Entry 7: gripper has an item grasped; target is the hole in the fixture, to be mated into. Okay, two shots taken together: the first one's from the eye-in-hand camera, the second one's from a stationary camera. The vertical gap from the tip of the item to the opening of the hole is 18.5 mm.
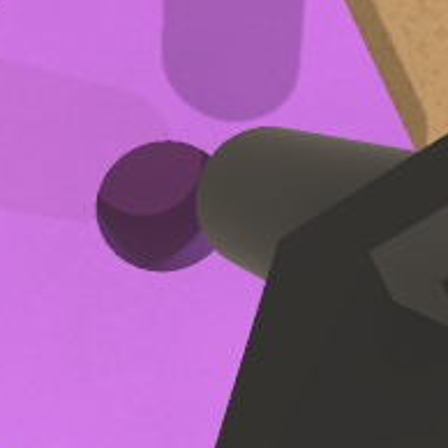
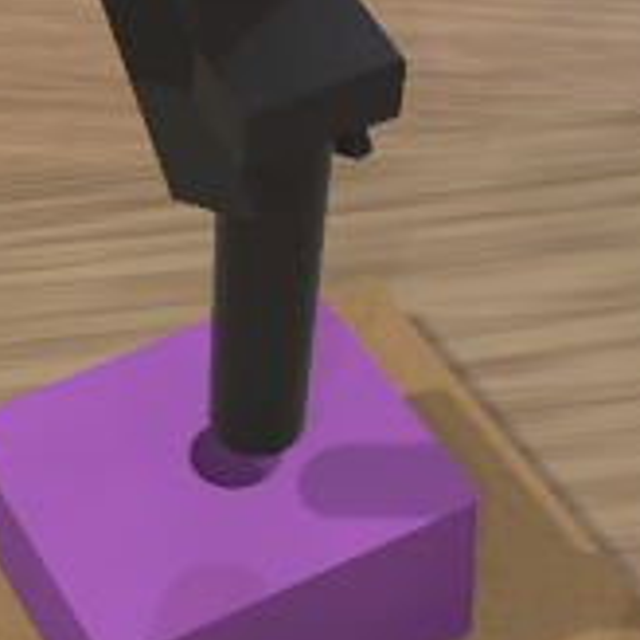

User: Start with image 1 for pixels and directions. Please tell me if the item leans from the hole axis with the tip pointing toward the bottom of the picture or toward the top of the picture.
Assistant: down
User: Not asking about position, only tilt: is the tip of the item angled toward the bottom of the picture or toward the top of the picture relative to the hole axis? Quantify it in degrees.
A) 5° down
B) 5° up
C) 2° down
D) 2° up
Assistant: A
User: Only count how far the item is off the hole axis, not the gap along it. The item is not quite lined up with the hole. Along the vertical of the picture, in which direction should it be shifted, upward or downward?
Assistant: Downward
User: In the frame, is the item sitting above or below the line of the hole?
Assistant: Above
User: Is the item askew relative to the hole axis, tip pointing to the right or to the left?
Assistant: left
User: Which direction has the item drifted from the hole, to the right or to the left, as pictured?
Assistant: It has drifted to the right.
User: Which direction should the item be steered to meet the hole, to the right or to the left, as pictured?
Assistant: It should be steered to the left.
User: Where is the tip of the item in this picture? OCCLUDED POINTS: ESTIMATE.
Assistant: (268, 198)
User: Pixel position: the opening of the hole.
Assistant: (165, 206)
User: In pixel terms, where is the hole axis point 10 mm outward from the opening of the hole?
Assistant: (174, 224)
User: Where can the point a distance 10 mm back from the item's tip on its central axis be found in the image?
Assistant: (295, 208)
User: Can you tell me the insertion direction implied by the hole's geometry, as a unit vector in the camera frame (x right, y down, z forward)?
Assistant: [-0.32, -0.14, 0.94]
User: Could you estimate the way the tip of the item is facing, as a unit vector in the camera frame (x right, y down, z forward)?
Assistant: [-0.43, -0.04, 0.90]
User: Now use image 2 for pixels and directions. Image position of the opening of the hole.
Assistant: (235, 452)
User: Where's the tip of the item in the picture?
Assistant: (256, 417)
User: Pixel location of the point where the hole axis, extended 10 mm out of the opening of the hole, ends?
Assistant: (232, 412)
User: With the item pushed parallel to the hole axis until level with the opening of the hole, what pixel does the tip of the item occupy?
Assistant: (263, 491)
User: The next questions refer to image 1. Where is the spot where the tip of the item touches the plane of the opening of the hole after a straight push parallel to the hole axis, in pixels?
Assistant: (243, 168)
